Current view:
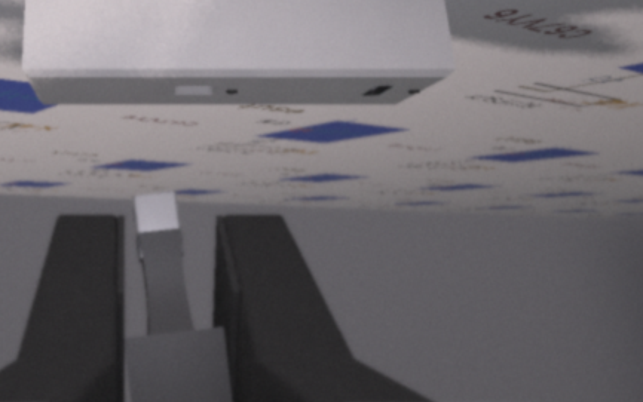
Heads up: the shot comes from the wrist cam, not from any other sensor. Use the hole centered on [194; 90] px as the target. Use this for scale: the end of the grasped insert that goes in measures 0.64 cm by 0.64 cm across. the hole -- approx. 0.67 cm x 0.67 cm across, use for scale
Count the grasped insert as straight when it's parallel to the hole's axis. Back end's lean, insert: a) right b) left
a

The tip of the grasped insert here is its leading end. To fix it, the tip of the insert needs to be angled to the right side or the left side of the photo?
It needs to be angled to the right side.

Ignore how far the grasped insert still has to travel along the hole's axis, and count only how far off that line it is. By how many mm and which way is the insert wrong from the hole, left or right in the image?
7 mm left

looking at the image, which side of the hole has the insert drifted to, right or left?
left

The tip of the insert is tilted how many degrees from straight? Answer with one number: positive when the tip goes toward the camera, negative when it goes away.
-6°

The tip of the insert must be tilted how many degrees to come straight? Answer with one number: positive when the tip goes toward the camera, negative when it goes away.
+6°

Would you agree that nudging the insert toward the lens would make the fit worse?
Yes
